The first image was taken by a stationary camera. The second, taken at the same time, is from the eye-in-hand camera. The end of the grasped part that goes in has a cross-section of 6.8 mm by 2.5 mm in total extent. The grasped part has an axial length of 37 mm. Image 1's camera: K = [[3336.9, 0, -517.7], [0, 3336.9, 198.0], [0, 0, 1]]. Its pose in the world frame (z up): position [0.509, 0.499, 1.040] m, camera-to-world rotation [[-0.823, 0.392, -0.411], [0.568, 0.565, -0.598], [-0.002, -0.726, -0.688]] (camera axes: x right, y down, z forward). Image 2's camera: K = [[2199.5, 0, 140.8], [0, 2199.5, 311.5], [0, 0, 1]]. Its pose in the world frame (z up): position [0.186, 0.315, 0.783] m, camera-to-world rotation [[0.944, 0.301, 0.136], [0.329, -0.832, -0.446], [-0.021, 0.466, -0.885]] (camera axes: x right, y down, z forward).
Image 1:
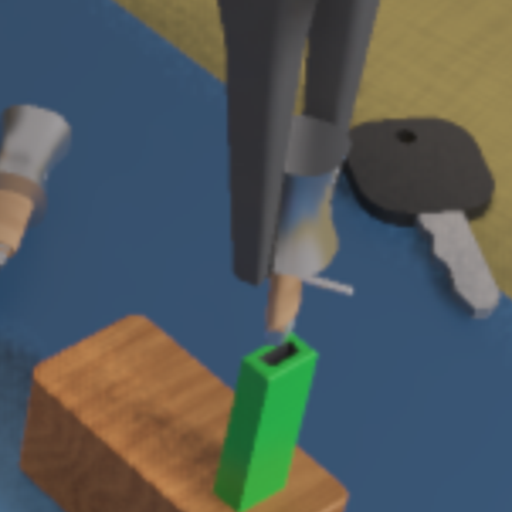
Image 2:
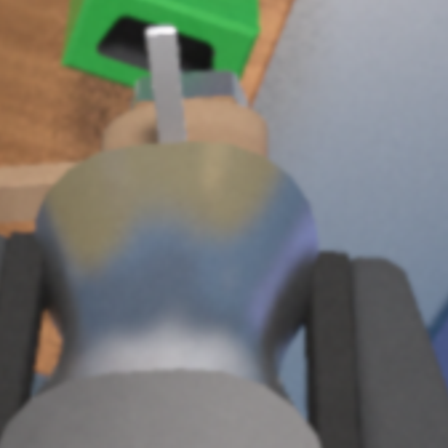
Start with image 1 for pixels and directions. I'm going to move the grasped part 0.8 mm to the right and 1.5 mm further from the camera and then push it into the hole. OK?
No. Swing the grasped part's back end 5° to the right and 3° nearer to the camera, pivoting on its leading end. Roll it 25° clockwise, as seen from its back end. Then make that move, and push it straight in.
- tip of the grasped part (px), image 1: (279, 334)
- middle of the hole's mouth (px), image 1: (280, 354)
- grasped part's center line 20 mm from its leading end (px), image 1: (291, 235)
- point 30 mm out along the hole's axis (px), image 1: (312, 216)
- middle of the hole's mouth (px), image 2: (160, 50)
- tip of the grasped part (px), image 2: (187, 91)
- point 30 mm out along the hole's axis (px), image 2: (151, 280)
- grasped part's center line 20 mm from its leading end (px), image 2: (175, 279)
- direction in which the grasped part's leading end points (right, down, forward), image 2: [0.05, -0.55, 0.84]
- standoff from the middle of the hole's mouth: 5.6 mm
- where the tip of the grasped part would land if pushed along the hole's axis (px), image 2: (187, 55)
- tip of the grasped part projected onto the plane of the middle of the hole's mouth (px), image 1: (273, 359)

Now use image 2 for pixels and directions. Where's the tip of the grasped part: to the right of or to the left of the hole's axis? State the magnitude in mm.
1.6 mm right

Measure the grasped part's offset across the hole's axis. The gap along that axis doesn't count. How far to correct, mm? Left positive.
1.6 mm
